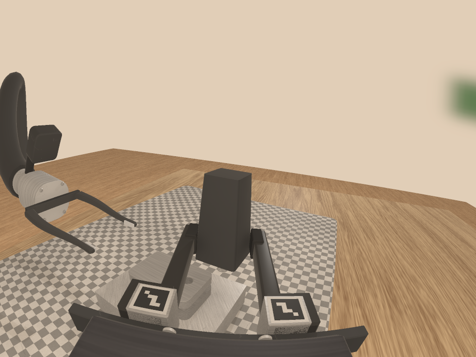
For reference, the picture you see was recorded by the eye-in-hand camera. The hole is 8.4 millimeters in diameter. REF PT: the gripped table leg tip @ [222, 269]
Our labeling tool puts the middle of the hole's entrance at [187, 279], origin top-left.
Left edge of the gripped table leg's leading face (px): [217, 269]
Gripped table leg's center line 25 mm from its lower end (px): [224, 240]
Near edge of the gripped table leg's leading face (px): [222, 272]
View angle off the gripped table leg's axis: 53.3 deg
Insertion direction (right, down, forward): [-0.09, 0.96, 0.26]
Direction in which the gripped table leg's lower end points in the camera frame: [-0.08, 0.97, 0.25]
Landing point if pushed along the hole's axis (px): [221, 284]
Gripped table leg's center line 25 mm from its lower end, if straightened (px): [224, 240]
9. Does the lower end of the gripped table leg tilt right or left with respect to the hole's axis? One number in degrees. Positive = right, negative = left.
0.8
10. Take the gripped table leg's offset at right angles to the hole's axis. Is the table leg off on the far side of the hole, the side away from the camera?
No
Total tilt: 1.1 deg
